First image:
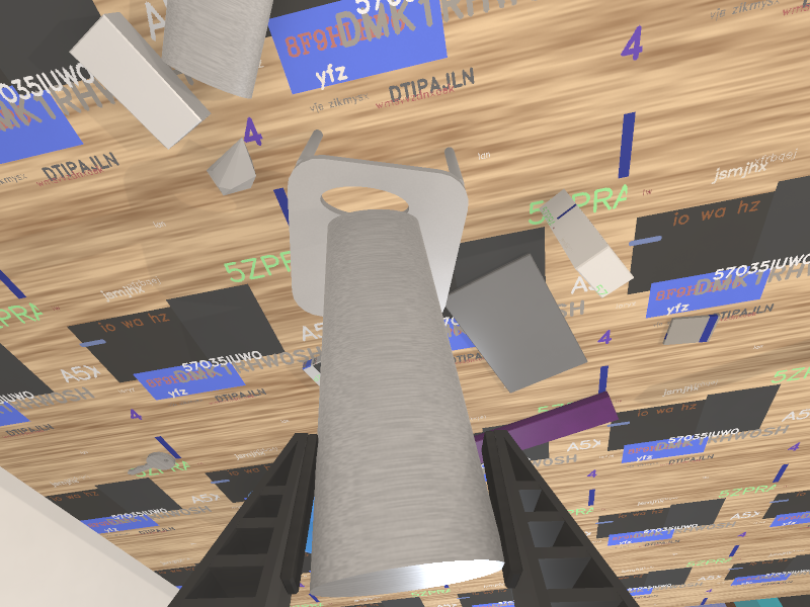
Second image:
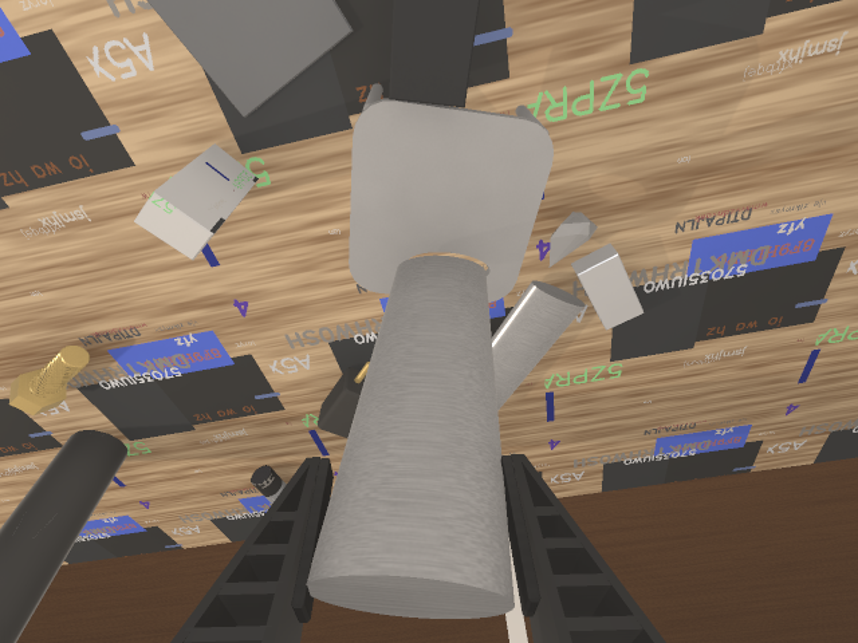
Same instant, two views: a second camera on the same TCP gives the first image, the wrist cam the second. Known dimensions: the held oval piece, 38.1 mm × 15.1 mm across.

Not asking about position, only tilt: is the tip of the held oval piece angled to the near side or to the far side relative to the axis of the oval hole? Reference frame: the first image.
near side
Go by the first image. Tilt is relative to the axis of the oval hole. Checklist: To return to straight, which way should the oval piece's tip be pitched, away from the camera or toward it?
The tip should be pitched 3° away from the camera.
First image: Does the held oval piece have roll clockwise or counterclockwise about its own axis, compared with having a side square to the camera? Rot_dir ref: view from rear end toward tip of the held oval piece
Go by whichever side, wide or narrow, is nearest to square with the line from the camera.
clockwise
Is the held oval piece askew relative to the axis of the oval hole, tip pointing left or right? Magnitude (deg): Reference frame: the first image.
6° left
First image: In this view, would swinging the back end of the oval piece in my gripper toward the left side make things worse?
No
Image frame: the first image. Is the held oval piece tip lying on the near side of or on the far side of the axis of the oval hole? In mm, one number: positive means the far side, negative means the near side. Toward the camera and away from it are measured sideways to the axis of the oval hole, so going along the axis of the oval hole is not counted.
4
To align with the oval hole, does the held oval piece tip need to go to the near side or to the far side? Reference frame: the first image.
near side
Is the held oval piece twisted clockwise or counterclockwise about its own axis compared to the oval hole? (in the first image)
counterclockwise
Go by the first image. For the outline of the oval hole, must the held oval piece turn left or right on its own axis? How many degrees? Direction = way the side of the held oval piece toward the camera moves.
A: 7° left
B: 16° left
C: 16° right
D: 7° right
D
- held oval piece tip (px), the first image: [373, 225]
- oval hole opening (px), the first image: [365, 204]
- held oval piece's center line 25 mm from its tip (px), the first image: [377, 260]
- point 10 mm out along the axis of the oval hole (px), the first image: [363, 214]
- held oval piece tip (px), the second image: [441, 271]
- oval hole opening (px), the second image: [448, 267]
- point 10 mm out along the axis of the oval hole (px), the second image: [449, 279]
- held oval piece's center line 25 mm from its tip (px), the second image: [438, 301]
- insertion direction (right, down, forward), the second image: [-0.03, -0.61, 0.79]
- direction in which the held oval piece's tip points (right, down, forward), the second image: [0.07, -0.55, 0.83]
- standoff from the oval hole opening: 11 mm
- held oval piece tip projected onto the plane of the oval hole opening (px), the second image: [440, 259]
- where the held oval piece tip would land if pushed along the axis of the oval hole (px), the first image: [374, 213]
